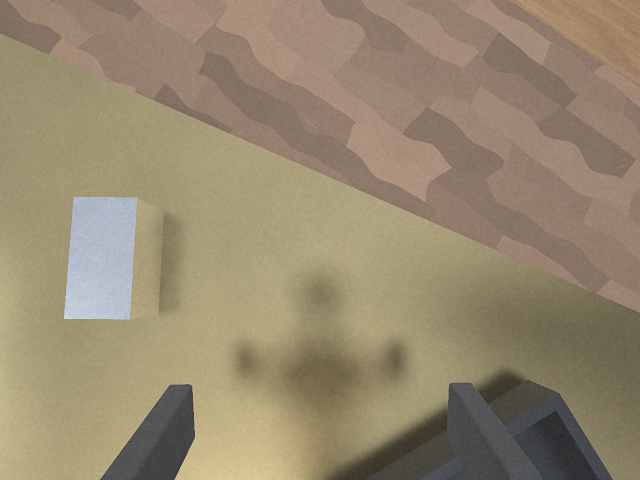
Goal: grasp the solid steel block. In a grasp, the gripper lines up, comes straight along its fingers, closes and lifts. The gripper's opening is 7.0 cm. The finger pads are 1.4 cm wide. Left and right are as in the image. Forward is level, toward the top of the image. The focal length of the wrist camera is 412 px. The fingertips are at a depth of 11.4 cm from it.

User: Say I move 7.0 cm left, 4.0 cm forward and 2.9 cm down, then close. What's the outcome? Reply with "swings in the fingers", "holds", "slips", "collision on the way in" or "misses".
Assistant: holds

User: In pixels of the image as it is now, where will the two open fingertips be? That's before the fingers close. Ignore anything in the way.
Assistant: [27, 270] and [222, 269]

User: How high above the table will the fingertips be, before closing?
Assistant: 1.4 cm

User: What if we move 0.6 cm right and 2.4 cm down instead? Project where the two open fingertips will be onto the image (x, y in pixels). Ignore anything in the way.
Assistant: [235, 390] and [444, 389]

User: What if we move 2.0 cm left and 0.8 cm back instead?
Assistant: [121, 440] and [376, 438]

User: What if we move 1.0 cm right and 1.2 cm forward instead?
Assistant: [231, 368] and [481, 366]

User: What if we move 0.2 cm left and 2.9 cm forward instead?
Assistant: [190, 306] and [435, 305]

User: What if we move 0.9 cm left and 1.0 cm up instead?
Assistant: [146, 422] and [423, 420]
